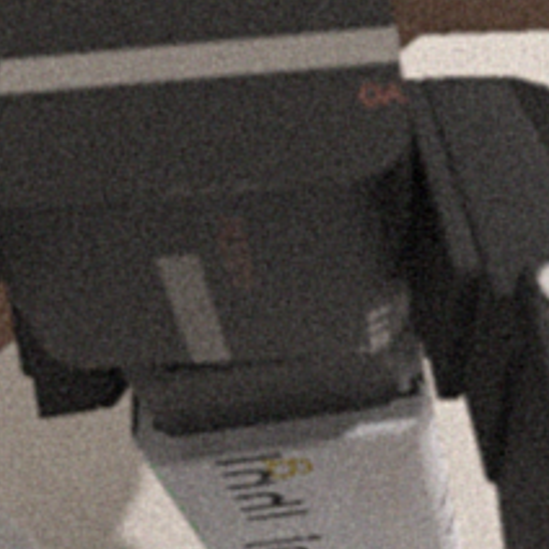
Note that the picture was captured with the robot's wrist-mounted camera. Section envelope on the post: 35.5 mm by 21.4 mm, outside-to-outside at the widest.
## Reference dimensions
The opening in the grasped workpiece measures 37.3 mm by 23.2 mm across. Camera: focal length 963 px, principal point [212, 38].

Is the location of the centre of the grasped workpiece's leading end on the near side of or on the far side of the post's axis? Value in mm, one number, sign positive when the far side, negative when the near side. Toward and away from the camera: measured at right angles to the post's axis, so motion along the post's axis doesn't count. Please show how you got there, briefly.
Leading end at [219, 249], post at [247, 295]
Gap along the axis ≈ 21.9 mm
Pushed straight on, it lands at [259, 343]
Its miss has a component of 48.1 px to the near side
Scale that way ≈ 6.55 px/mm
Offset = 48.1 / 6.55 = 7.3 mm
Answer: -7.3
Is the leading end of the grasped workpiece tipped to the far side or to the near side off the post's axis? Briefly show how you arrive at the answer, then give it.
Leading end at [219, 249]
30 mm back along its center line: [175, 90]
If it were straight, that would be at [144, 72]
The difference has a component of 26.4 px to the near side
At about 7.24 px/mm, that's 26.4 / 7.24 = 3.6 mm
Its tail end leans asin(3.6 / 30) = 7° that way, so its leading end points to the far side
Answer: far side
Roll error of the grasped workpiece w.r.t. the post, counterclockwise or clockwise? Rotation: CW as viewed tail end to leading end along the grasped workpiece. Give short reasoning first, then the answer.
Across its leading end, its midline runs from [47, 259] to [398, 238]
Matched to the post, that would run from [46, 269] to [396, 228]
So it's rolled about 4° clockwise
Answer: clockwise
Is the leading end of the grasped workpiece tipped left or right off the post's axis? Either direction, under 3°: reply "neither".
left
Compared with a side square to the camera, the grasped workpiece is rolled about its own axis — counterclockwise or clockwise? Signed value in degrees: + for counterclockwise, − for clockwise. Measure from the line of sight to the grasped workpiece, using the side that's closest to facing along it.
-14
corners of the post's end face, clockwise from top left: [125, 251], [364, 209], [389, 346], [120, 388]
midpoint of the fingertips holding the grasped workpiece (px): [204, 137]
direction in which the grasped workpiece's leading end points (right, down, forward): [0.14, 0.65, 0.74]
